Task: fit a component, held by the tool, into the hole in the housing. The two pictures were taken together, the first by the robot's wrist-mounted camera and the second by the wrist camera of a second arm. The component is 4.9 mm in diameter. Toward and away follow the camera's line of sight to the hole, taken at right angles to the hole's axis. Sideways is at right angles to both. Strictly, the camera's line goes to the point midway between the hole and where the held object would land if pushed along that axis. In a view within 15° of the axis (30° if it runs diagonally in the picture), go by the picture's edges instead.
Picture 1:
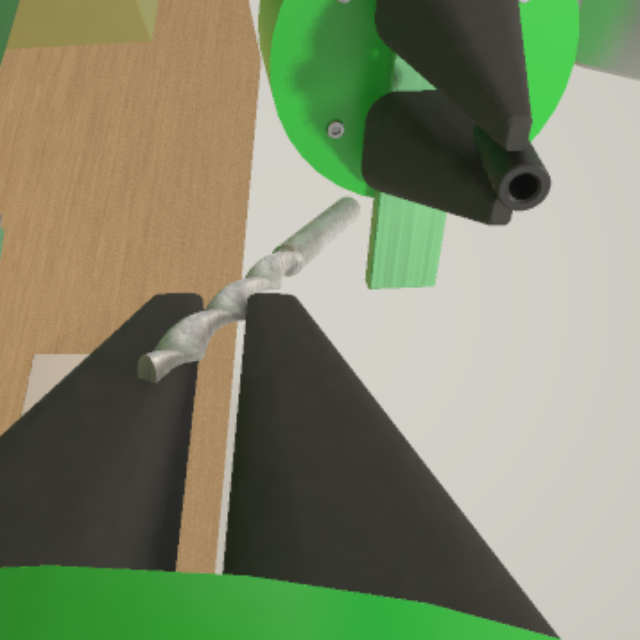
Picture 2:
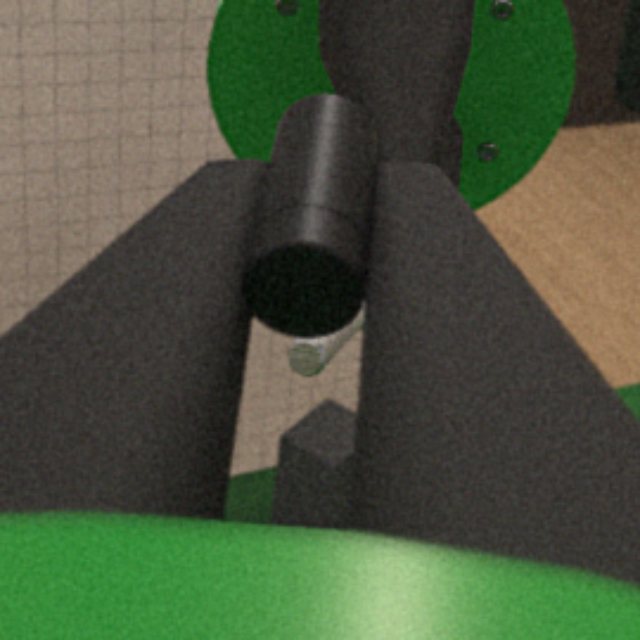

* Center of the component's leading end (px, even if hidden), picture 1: (348, 209)
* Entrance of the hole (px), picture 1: (524, 188)
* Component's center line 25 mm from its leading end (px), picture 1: (303, 246)
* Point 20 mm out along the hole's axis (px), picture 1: (553, 246)
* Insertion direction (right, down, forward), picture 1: [0.00, -0.58, 0.82]
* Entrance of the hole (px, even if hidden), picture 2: (327, 136)
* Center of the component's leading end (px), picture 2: (305, 358)
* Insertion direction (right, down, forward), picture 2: [-0.02, 0.53, -0.85]
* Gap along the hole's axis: 3.1 mm
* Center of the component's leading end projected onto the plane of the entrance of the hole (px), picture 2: (302, 377)
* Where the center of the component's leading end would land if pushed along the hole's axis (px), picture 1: (347, 201)

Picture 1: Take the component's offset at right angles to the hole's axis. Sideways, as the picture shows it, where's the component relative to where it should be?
Too far left

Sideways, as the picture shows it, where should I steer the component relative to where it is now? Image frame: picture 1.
Further right

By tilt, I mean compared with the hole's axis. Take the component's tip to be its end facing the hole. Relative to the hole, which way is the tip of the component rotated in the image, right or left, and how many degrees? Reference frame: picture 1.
Right, 13 degrees

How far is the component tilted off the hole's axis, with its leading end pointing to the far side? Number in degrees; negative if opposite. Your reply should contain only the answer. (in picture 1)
21
